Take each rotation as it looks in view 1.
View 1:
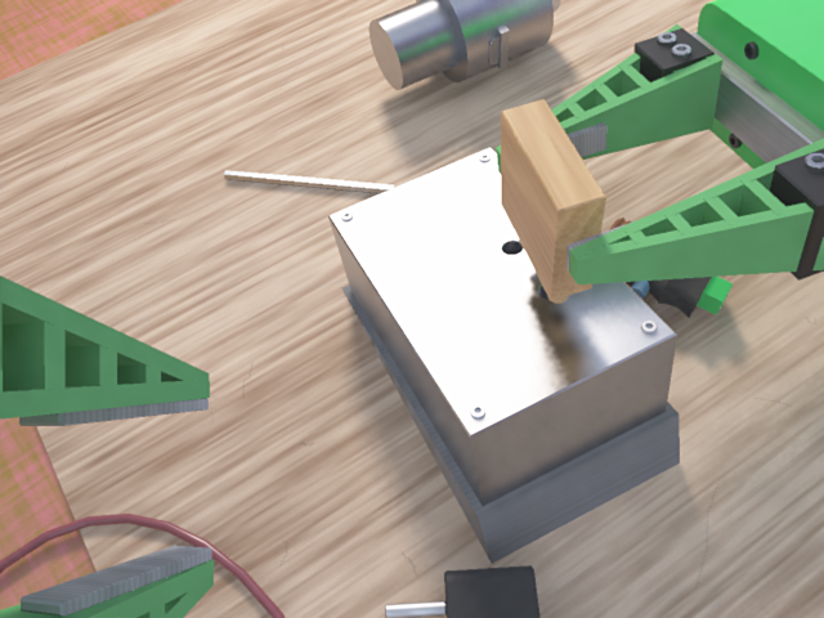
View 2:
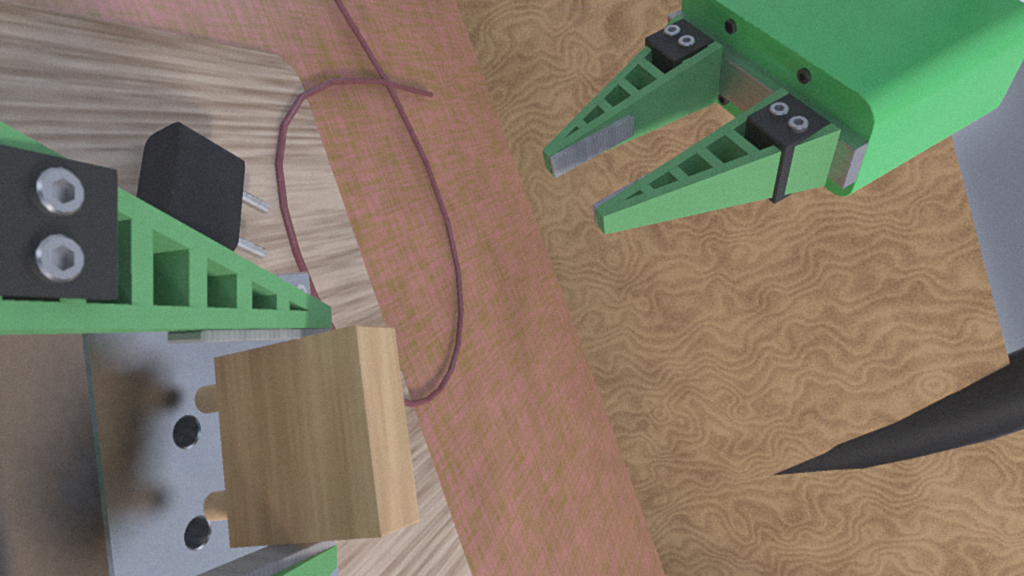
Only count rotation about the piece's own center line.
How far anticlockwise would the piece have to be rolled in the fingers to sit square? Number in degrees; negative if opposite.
2.1
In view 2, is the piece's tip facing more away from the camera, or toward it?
Away
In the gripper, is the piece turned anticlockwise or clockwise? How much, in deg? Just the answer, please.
Clockwise, 2.1 deg
